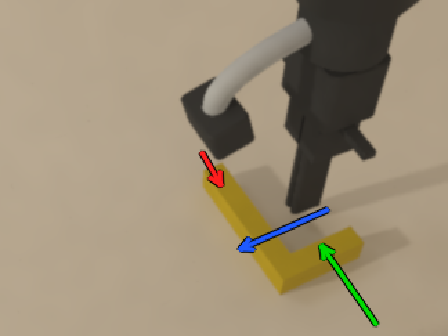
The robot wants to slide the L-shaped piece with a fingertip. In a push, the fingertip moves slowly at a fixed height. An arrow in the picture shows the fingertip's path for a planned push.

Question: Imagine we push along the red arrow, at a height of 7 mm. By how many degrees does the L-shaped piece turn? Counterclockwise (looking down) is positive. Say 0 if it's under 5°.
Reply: 0
